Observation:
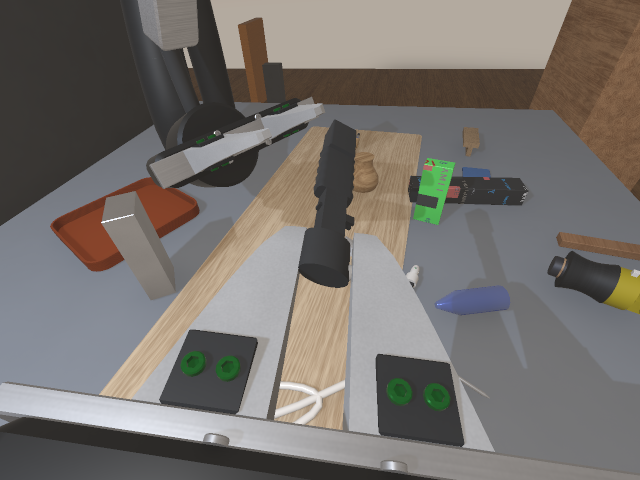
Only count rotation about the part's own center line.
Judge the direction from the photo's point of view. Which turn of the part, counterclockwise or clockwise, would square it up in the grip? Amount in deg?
24° counterclockwise

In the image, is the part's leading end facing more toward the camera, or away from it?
away

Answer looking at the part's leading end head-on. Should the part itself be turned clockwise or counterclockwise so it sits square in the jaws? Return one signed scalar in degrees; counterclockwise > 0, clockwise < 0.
-24

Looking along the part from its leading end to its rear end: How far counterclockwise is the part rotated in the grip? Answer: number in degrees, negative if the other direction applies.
+24

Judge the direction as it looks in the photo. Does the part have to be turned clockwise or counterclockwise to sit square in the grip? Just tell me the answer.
counterclockwise
